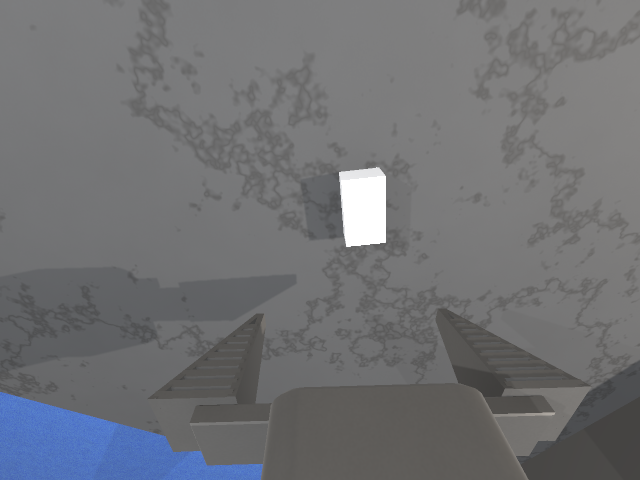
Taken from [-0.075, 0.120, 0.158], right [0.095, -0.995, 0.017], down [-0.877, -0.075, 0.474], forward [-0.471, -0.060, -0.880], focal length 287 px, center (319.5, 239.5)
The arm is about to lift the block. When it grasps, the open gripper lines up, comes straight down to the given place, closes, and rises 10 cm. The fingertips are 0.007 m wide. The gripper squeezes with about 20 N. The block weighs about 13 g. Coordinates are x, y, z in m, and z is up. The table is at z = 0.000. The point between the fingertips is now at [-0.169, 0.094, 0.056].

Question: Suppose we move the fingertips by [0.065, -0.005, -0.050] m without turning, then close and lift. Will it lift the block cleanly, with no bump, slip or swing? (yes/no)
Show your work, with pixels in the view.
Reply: Open fingertips: [289, 156] and [445, 152]
Their height above the table: 0.006 m
Way in: clear.
Between the pads: nothing. They close 0.005 m to the side of it.
Answer: no

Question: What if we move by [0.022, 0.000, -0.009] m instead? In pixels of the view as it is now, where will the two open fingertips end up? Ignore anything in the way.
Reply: [268, 269] and [442, 264]

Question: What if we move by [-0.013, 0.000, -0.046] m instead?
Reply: [275, 282] and [403, 279]
